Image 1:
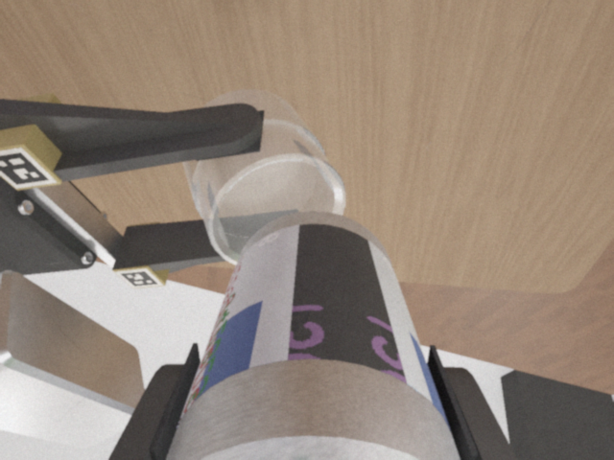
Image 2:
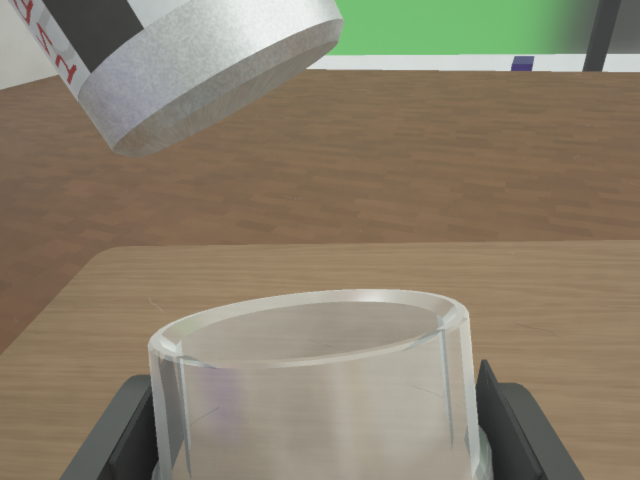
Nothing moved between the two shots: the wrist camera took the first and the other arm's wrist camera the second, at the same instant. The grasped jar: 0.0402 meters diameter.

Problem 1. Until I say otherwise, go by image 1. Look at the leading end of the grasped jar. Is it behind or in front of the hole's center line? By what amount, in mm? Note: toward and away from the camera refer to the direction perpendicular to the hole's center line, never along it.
in front, 8.3 mm
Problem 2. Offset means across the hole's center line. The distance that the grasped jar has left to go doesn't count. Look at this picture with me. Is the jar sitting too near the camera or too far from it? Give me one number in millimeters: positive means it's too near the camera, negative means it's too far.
+8.3 mm
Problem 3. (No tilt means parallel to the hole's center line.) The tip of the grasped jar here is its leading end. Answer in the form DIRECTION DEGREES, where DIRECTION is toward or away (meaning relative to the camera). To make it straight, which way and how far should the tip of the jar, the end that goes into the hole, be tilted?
toward 24.9
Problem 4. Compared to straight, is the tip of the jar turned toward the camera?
No
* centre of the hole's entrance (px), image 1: (280, 217)
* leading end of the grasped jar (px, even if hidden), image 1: (313, 279)
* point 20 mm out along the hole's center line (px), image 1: (301, 259)
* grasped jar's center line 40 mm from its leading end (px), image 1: (313, 406)
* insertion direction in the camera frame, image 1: [-0.36, -0.63, 0.68]
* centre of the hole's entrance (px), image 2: (309, 314)
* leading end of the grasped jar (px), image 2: (237, 101)
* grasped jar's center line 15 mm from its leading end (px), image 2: (184, 8)
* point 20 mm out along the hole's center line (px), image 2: (298, 190)
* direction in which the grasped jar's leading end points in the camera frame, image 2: [0.48, 0.83, 0.28]
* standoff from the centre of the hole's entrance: 34.9 mm
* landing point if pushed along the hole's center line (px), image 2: (258, 318)
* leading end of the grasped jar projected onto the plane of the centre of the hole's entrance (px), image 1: (273, 200)
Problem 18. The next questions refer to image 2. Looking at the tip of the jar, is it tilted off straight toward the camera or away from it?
Away
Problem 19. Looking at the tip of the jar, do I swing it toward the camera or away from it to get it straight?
Toward
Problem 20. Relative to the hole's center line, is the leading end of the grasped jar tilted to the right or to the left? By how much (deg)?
right, 25.1°
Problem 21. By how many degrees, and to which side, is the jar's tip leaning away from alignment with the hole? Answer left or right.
25.1 degrees, right
